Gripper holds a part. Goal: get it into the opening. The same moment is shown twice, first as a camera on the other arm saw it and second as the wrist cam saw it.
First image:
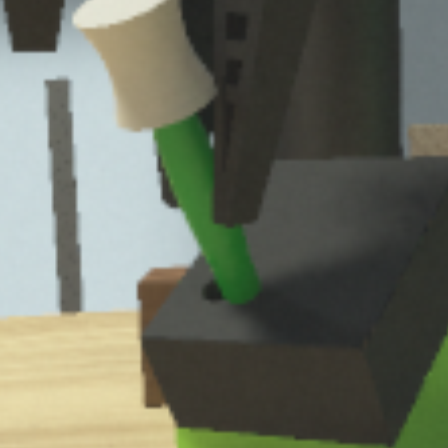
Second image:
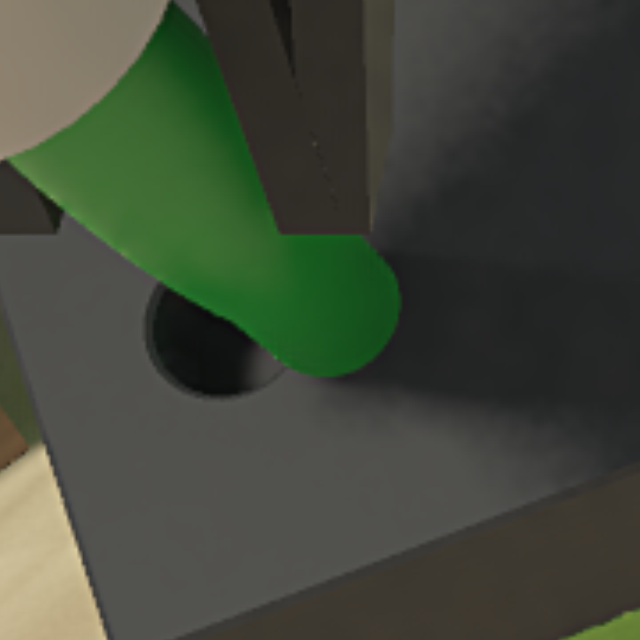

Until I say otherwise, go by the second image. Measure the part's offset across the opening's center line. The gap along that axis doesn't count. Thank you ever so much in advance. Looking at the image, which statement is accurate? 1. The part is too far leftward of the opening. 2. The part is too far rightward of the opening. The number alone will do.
2
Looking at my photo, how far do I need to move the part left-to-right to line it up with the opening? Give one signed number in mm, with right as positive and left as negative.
-6.3 mm
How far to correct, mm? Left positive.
6.3 mm
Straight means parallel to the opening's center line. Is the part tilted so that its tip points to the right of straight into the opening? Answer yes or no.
yes
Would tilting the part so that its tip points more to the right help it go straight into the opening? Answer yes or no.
no
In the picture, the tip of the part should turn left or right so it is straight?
left
